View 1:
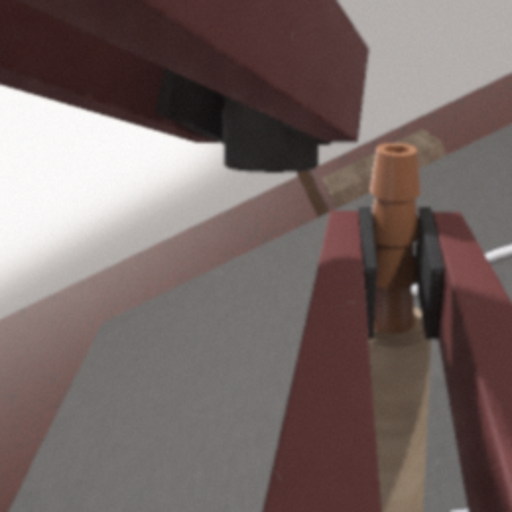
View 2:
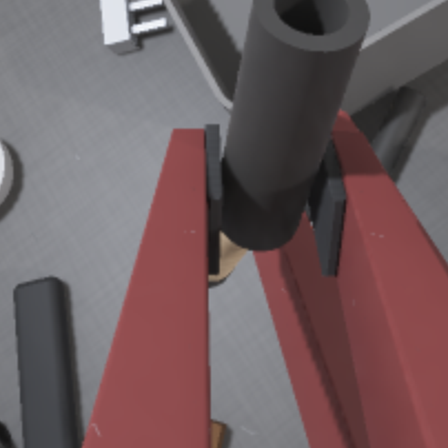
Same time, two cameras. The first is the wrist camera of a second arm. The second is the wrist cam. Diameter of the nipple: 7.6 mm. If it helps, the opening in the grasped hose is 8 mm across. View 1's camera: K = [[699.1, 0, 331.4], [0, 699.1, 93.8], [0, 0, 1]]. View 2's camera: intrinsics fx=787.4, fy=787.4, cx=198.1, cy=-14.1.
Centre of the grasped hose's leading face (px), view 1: [271, 166]
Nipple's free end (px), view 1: [396, 149]
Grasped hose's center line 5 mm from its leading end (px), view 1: [271, 128]
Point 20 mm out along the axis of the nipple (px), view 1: [401, 13]
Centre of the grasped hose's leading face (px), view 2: [256, 211]
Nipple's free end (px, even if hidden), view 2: [311, 101]
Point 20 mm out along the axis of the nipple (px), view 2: [354, 37]
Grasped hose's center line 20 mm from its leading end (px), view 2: [278, 128]
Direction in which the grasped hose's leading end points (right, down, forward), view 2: [-0.09, 0.71, 0.70]
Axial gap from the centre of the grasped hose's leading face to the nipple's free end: 0.13 cm
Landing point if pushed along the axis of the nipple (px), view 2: [254, 214]
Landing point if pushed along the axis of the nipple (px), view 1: [271, 176]
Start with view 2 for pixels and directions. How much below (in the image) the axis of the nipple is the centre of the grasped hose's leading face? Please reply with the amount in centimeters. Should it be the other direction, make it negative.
1.87
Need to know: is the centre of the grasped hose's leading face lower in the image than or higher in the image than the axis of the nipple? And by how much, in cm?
Lower, 1.87 cm
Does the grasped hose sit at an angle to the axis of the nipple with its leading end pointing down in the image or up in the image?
Down
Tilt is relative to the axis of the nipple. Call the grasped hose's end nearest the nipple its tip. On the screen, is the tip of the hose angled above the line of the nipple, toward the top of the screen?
No
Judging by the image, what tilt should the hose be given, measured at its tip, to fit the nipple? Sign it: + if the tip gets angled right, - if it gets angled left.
-5°
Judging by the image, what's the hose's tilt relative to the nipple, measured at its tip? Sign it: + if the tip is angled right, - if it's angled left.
5°
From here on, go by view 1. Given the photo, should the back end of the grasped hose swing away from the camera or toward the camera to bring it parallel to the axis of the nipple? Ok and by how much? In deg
Toward, 12°
